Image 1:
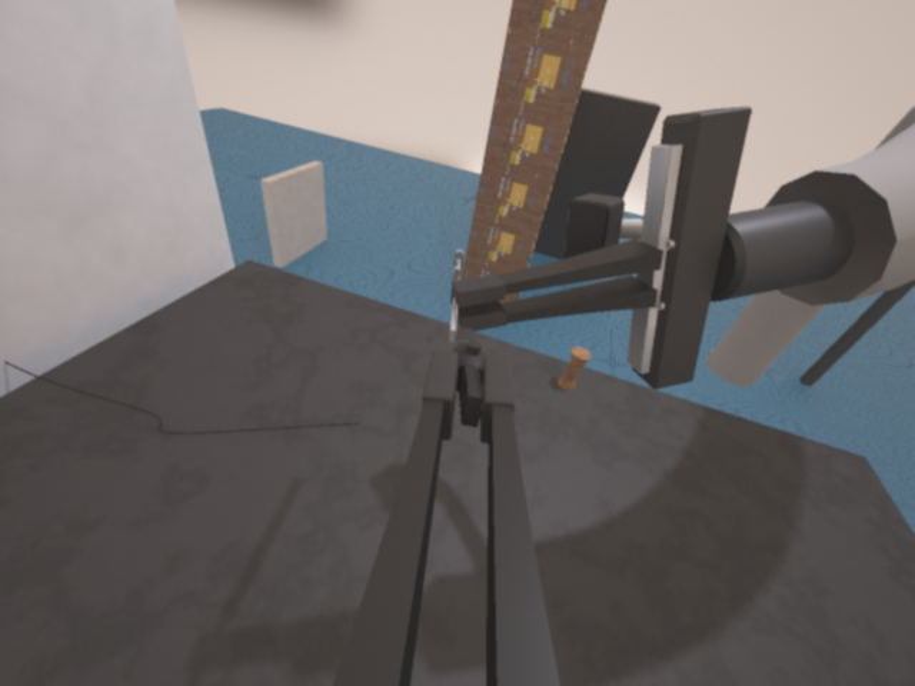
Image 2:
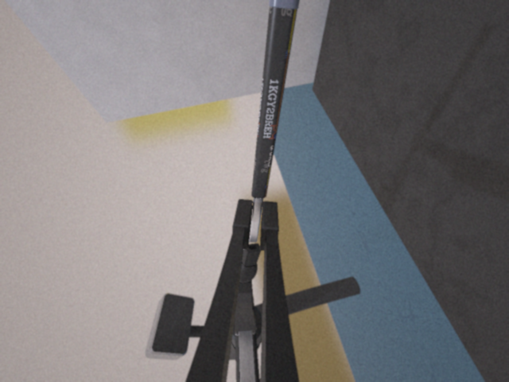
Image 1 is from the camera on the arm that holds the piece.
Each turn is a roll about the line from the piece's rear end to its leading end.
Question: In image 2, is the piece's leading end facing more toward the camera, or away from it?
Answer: Toward
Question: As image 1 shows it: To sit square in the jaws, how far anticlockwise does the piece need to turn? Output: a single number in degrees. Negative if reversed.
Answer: 9
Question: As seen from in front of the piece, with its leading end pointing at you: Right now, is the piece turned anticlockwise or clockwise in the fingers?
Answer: Anticlockwise
